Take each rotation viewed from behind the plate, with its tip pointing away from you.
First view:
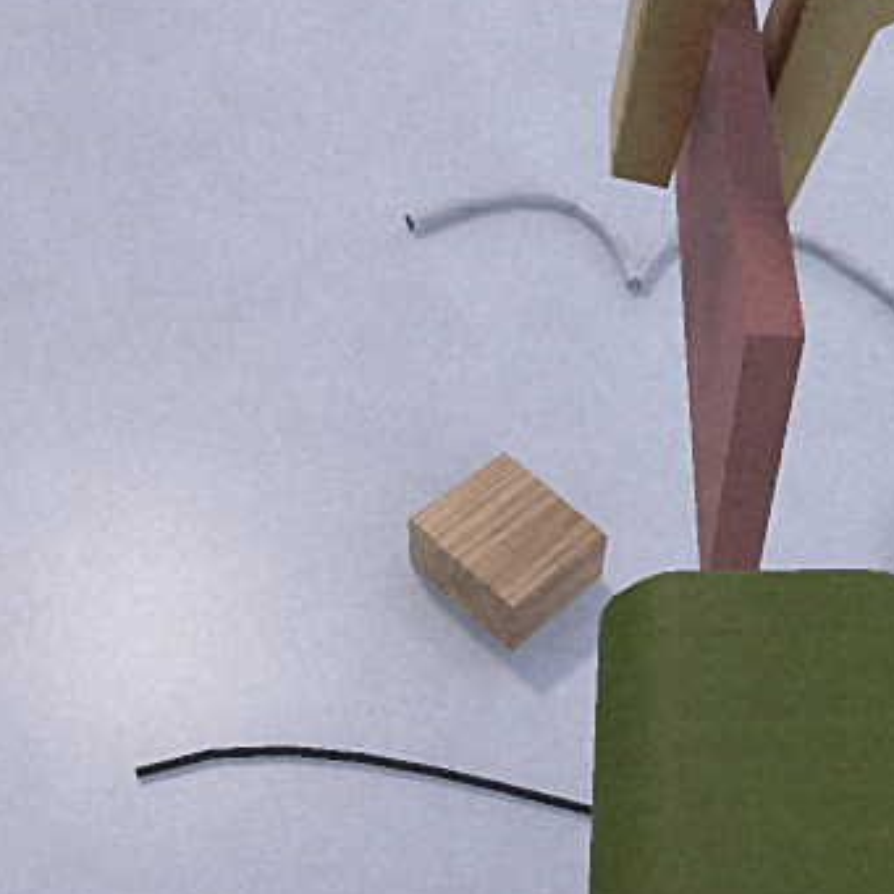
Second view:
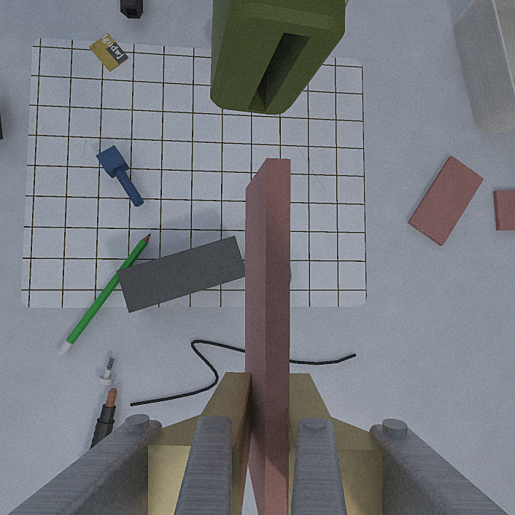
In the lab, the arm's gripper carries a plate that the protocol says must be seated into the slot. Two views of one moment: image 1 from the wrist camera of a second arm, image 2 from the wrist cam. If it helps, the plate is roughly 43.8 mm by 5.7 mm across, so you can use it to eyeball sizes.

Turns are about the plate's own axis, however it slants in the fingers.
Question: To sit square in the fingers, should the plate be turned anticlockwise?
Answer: yes
